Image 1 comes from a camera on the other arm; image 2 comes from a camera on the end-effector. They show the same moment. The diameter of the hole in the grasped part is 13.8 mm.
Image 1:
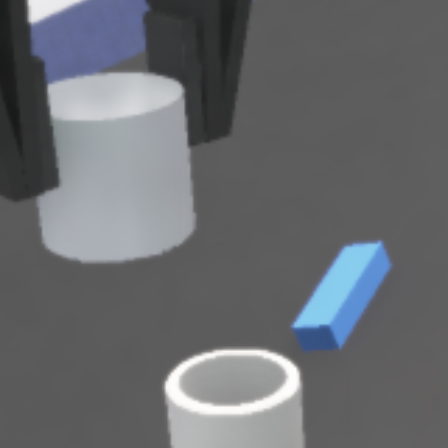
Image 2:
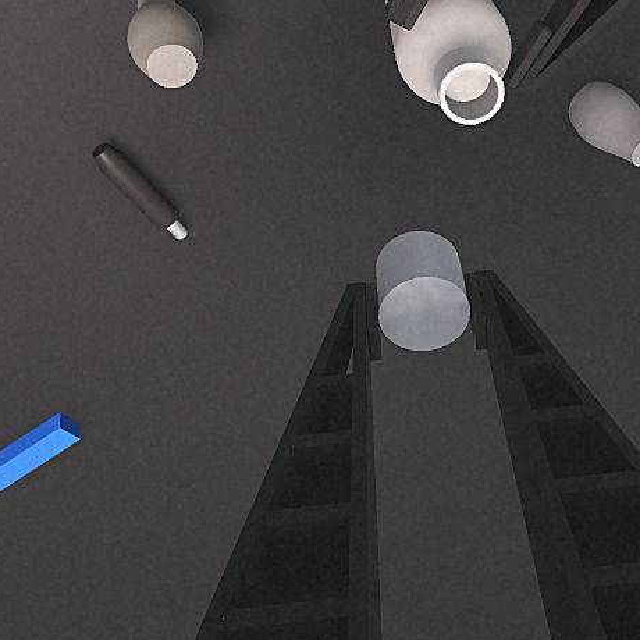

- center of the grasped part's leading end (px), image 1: (119, 232)
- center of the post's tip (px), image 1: (232, 379)
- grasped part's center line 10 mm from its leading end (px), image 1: (110, 152)
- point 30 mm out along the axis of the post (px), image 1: (208, 68)
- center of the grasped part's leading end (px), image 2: (417, 265)
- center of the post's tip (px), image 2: (471, 94)
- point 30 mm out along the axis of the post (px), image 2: (500, 164)
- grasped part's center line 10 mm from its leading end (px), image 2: (421, 293)
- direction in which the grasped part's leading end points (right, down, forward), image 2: [-0.08, -0.45, 0.89]
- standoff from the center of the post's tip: 0.2 mm
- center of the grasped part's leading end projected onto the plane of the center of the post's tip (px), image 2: (417, 265)
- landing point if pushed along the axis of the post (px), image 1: (119, 234)
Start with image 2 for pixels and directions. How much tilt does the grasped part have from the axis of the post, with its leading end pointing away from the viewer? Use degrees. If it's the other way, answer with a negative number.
0
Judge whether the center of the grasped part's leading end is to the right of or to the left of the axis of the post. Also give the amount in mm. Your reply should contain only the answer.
18.7 mm left
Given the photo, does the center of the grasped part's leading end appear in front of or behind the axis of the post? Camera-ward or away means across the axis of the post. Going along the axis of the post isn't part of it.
behind
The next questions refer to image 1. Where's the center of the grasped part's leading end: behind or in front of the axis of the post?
behind
